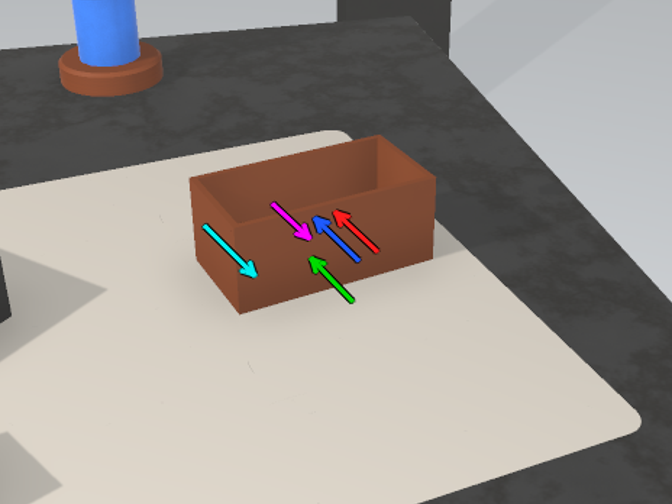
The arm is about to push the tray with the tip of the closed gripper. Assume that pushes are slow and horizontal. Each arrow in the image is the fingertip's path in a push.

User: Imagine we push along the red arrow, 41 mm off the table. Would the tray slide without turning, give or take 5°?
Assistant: No
